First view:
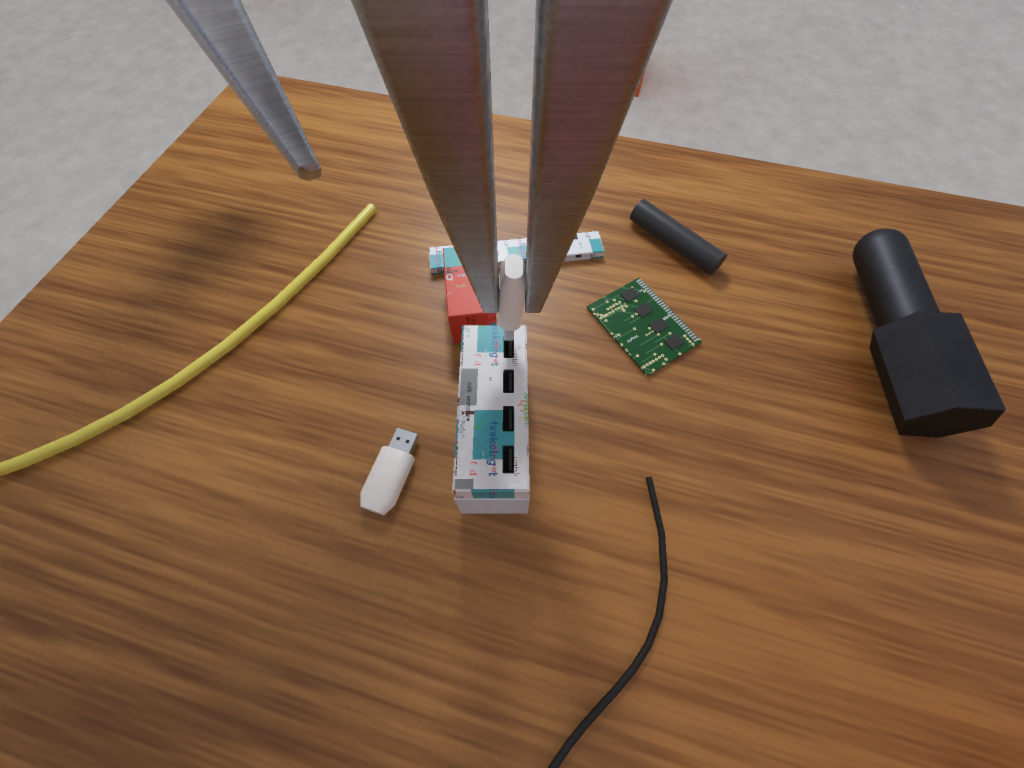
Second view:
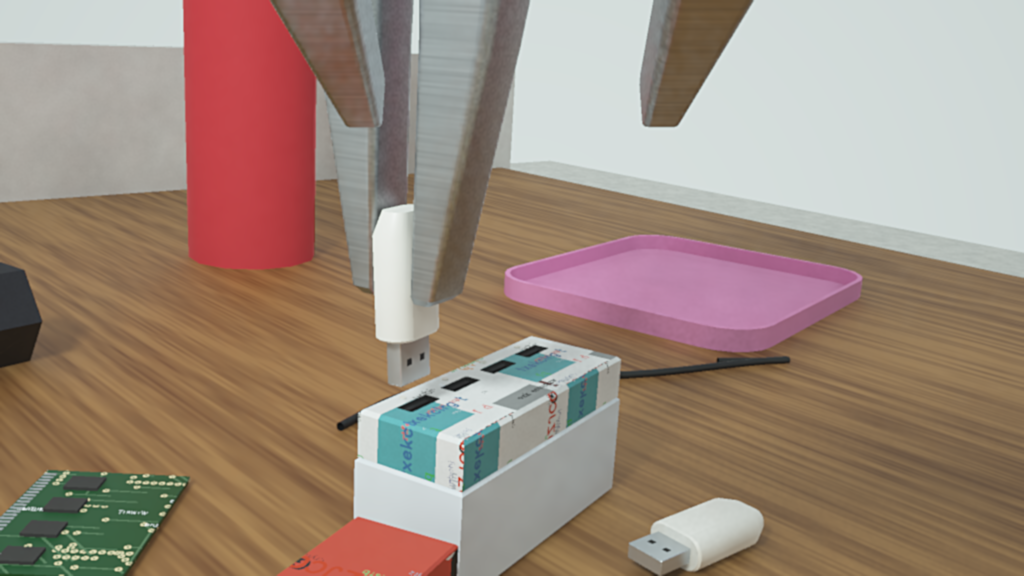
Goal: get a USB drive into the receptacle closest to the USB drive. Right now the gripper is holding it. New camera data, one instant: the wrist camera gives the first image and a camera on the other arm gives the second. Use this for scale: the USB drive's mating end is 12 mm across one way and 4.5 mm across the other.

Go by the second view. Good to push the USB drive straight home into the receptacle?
Not yet. Tilt the USB drive's top 3° to the right, pivoting on its leading end. Move the USB drive 2.7 mm to the right and 3.5 mm further from the camera. Then guide it straight in.
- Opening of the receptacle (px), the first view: (508, 346)
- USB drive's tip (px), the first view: (508, 330)
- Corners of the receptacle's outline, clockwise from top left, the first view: (503, 335), (513, 335), (513, 357), (503, 357)
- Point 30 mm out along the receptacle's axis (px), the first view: (508, 310)
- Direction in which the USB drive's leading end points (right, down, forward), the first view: [-0.05, 0.47, 0.88]
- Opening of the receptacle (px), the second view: (418, 403)
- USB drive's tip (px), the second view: (409, 379)
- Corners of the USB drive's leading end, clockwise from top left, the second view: (387, 384), (416, 371), (430, 374), (401, 387)
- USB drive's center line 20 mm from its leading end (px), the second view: (407, 303)
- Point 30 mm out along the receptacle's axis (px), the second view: (422, 291)
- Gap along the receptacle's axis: 7.8 mm
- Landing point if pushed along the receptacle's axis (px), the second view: (408, 407)
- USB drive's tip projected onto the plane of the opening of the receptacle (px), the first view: (508, 339)
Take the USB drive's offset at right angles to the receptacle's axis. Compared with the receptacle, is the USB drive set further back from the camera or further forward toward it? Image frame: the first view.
Further back
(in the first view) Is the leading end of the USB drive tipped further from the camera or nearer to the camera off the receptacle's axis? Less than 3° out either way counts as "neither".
neither
